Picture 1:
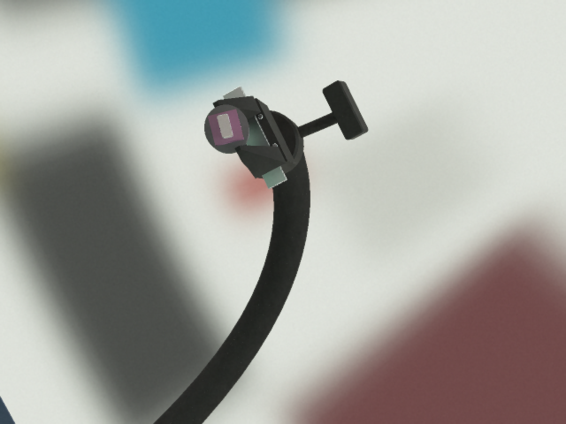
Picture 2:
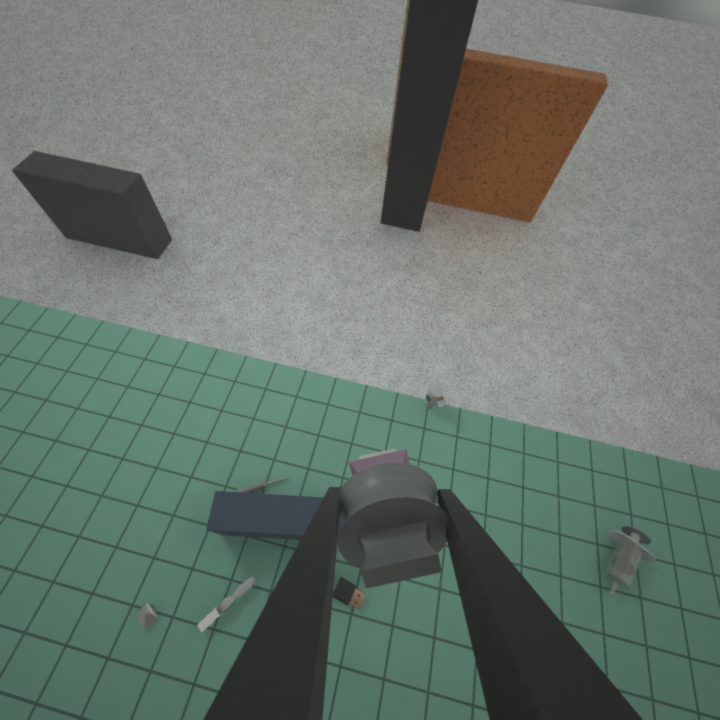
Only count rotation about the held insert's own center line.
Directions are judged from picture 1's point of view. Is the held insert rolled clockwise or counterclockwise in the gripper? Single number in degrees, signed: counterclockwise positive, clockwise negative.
-12

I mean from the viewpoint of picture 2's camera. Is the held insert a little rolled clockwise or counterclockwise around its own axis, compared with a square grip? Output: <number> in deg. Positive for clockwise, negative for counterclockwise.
-12

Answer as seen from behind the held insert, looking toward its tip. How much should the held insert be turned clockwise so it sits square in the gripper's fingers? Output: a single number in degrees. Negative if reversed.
12

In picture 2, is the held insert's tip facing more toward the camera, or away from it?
away
